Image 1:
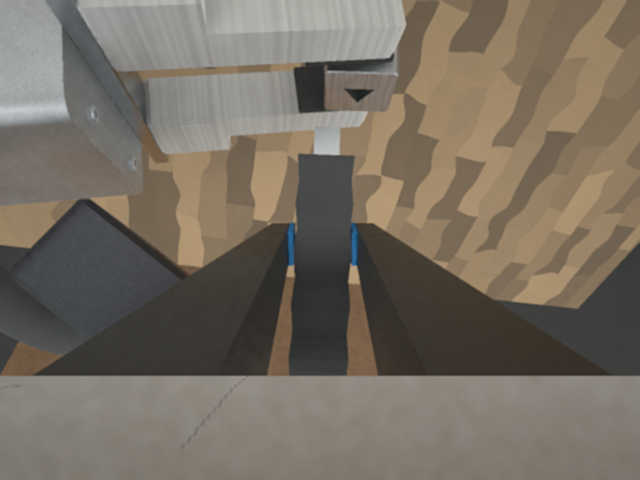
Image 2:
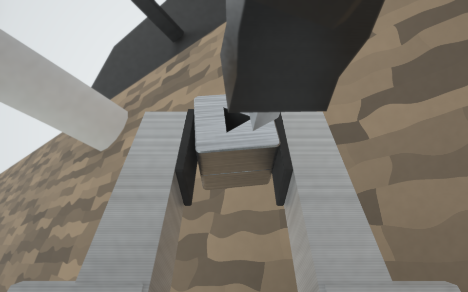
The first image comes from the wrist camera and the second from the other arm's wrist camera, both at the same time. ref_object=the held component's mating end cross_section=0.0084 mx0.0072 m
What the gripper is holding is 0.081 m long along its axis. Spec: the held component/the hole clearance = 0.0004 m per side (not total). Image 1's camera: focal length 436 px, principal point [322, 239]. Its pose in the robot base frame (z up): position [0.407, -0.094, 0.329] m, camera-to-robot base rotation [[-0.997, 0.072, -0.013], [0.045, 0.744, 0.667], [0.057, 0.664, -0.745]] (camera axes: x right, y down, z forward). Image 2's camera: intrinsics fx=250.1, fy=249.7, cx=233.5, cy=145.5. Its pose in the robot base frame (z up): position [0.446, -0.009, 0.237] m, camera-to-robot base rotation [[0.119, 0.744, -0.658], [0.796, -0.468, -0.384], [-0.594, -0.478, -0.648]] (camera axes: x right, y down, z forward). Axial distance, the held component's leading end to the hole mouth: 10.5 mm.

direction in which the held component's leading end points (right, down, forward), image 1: [0.04, -0.99, 0.11]
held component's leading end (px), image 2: [259, 118]

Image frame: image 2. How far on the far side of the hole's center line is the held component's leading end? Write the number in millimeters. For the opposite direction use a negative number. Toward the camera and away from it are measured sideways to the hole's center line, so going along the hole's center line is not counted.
-8.6

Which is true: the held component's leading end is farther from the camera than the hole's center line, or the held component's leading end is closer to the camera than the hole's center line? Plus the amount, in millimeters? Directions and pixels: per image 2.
closer, 8.6 mm

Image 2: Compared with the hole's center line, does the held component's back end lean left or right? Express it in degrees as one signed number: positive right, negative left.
5
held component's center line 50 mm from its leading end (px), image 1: [321, 279]
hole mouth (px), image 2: [234, 118]
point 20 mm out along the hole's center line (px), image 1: [357, 151]
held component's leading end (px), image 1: [327, 129]
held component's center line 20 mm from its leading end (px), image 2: [279, 45]
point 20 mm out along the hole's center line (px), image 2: [236, 62]
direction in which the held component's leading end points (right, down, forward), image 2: [-0.10, 0.58, 0.81]
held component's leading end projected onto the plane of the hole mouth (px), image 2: [255, 143]
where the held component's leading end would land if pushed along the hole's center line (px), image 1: [328, 100]
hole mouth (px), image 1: [358, 93]
